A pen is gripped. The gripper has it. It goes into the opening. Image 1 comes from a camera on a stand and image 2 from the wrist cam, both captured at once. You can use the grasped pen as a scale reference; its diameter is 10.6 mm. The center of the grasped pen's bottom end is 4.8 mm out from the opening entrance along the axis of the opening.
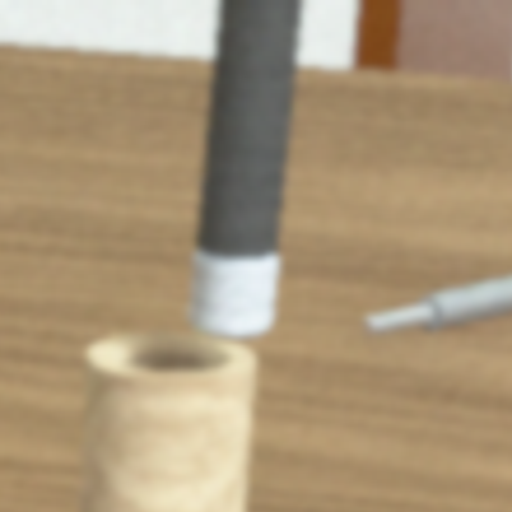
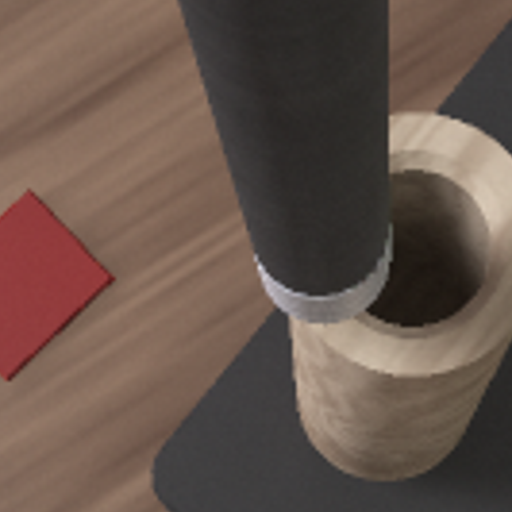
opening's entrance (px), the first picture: x=171, y=356
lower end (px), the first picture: x=228, y=329
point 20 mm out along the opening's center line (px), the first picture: x=181, y=202
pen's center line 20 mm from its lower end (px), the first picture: x=243, y=174
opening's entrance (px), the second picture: x=413, y=244
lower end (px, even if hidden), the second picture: x=324, y=261
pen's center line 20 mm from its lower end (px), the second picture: x=313, y=187
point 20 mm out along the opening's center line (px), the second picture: x=427, y=171
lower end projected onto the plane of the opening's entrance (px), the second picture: x=324, y=276
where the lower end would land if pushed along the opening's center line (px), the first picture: x=226, y=365
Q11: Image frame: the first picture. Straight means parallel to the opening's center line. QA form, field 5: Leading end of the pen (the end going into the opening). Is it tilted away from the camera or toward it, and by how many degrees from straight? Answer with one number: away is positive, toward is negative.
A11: 2°
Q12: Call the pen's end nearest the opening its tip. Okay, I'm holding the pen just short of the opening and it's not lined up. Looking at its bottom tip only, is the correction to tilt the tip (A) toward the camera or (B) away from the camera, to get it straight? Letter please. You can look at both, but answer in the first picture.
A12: A
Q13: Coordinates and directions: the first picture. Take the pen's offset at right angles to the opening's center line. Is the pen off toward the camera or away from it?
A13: toward
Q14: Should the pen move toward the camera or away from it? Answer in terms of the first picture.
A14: away
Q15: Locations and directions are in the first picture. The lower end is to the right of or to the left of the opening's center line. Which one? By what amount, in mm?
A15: 7.2 mm right
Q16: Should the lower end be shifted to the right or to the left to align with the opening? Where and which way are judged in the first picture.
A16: left
